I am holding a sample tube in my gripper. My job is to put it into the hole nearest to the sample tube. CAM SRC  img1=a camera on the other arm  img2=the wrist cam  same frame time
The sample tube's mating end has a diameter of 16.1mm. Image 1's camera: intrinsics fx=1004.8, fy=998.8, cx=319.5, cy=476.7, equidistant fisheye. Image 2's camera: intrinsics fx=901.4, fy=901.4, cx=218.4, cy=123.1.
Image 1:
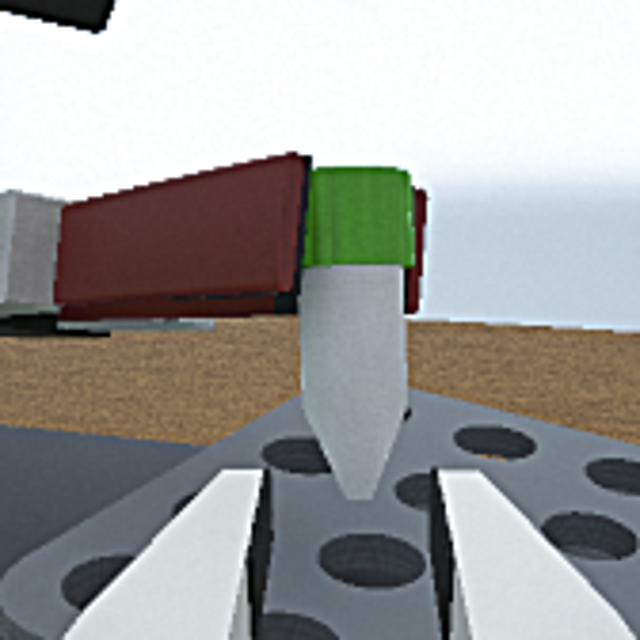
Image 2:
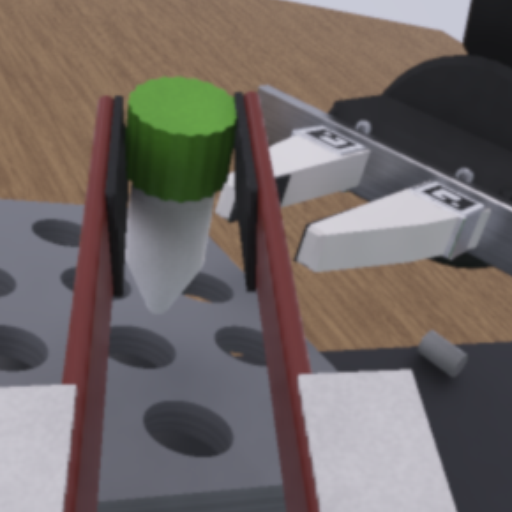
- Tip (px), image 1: (359, 498)
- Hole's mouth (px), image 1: (372, 559)
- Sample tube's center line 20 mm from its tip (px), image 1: (354, 369)
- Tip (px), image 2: (157, 307)
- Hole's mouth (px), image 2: (136, 346)
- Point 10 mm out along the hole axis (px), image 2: (147, 304)
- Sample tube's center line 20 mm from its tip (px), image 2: (167, 233)
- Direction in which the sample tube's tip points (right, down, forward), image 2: [-0.13, 0.84, 0.53]
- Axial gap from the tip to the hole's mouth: 11 mm
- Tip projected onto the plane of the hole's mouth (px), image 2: (145, 352)
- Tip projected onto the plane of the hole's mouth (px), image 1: (354, 558)

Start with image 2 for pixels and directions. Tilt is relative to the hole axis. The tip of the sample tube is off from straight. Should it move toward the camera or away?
toward

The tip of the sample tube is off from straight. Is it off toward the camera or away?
away

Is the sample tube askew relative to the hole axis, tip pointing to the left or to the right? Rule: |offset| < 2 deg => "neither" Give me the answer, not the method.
Right

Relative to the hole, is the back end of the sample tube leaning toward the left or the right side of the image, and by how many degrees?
Toward the left side, 5.3 degrees
